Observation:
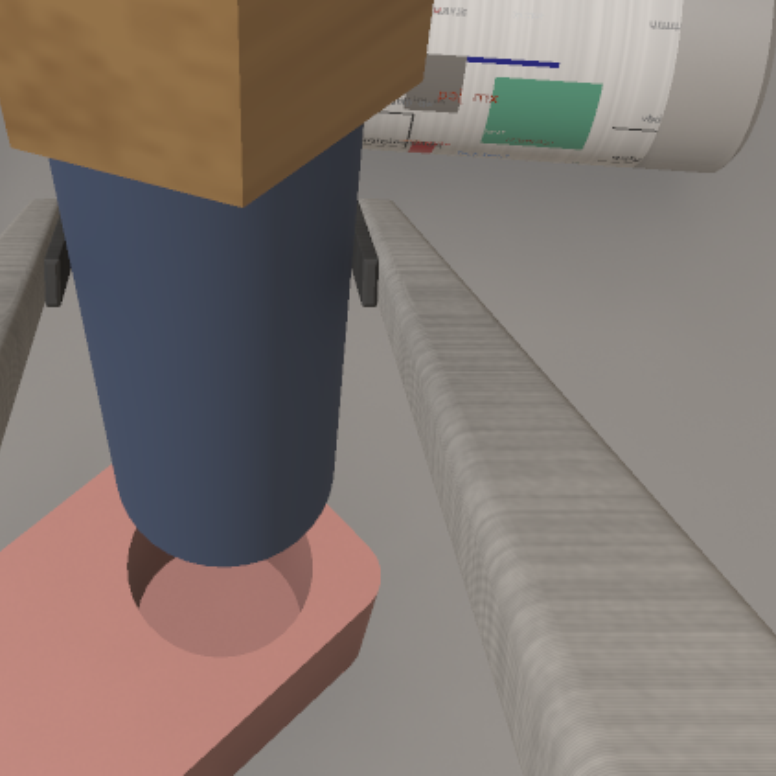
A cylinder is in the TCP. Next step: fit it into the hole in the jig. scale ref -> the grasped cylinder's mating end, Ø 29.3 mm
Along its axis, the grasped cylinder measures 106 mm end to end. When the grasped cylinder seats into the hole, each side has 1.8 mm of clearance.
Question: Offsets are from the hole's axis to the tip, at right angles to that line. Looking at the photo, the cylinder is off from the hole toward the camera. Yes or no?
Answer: Yes

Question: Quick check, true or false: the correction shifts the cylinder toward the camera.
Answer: False

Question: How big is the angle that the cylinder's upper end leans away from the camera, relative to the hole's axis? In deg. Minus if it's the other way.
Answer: 3

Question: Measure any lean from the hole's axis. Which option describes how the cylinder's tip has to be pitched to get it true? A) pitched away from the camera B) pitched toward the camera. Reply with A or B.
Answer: A

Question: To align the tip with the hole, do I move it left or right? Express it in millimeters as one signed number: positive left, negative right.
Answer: 0.5

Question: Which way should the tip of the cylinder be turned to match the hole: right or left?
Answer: Left

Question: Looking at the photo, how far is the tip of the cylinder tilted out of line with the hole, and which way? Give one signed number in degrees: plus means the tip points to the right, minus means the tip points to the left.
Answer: 2°

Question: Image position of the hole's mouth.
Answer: [219, 563]

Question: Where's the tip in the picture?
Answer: [224, 469]

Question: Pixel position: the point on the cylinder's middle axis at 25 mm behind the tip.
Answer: [219, 375]

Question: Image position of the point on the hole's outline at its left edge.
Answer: [127, 561]

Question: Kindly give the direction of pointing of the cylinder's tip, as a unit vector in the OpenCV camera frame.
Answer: [0.04, 0.60, 0.80]

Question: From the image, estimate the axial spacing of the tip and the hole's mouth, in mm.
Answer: 62.4

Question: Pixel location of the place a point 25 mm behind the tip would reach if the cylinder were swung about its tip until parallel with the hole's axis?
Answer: [226, 383]

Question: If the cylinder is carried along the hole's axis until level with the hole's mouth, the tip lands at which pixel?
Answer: [221, 617]
